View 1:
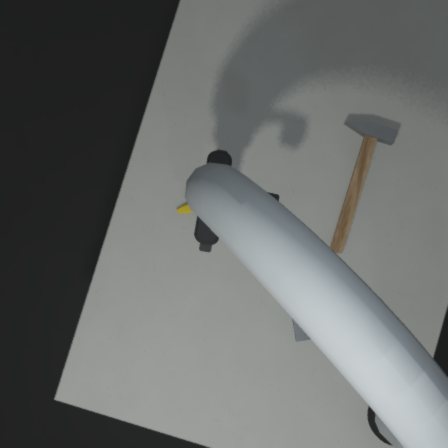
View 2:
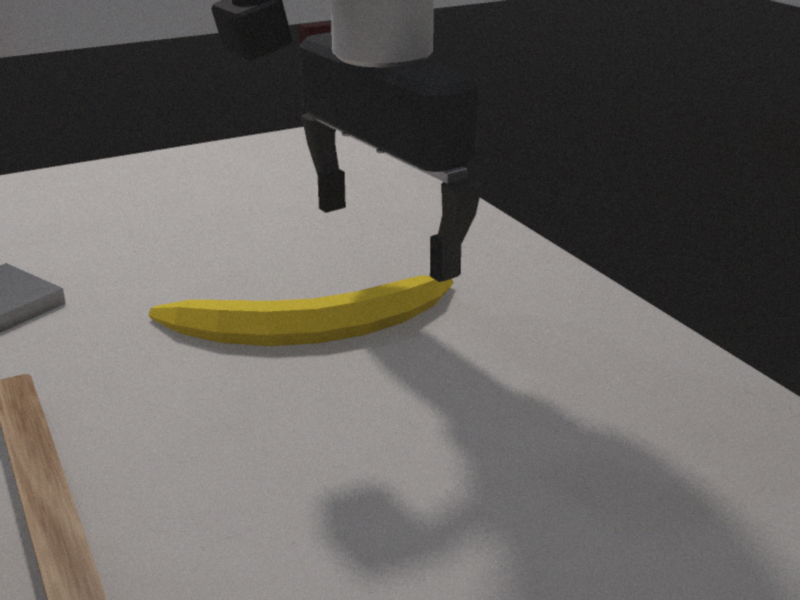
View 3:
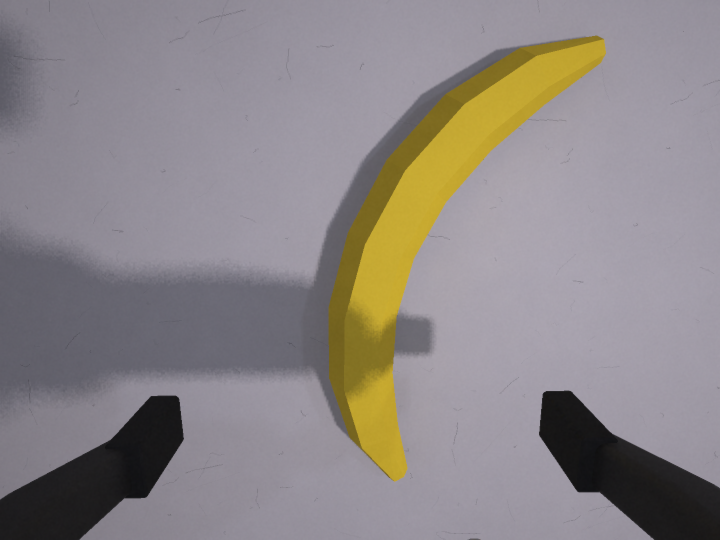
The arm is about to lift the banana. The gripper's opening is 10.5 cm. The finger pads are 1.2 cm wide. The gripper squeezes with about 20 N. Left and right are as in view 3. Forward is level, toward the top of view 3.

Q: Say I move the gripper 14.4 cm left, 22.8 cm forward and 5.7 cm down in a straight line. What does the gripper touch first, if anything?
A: The hammer
